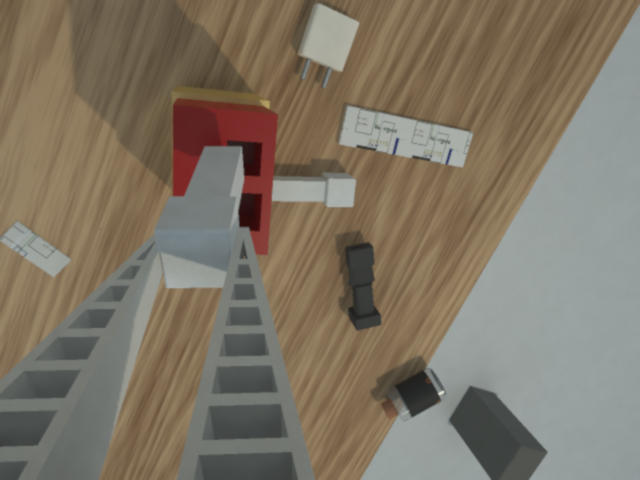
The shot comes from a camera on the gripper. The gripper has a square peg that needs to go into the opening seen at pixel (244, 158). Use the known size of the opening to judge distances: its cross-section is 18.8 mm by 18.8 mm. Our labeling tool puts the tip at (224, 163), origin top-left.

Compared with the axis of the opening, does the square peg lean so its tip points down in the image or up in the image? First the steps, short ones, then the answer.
Tip at (224, 163)
50 mm back along its center line: (210, 213)
If it were straight, that would be at (231, 187)
The difference has a component of 26.2 px down in the image
At about 2.39 px/mm, that's 26.2 / 2.39 = 11.0 mm
Its back end leans asin(11.0 / 50) = 13° that way, so its tip points up in the image
Final answer: Up
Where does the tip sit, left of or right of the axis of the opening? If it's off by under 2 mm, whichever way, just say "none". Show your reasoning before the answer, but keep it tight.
Tip at (224, 163), opening at (244, 158)
Gap along the axis ≈ 19.3 mm
Pushed straight in, it lands at (222, 156)
Its miss has a component of 21.0 px left
Scale that way ≈ 1.87 px/mm
Offset = 21.0 / 1.87 = 11.2 mm
Final answer: Left
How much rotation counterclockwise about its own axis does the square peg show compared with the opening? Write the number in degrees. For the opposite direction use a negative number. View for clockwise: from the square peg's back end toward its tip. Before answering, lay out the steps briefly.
Across its tip, its midline runs from (206, 163) to (242, 163)
Matched to the opening, that would run from (206, 161) to (242, 165)
So it's rolled about 7° counterclockwise
Final answer: 7
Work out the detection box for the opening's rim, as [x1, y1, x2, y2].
[225, 140, 262, 176]
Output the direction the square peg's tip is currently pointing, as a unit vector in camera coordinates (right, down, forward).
[-0.05, -0.55, 0.83]
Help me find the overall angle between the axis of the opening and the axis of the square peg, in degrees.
17 deg
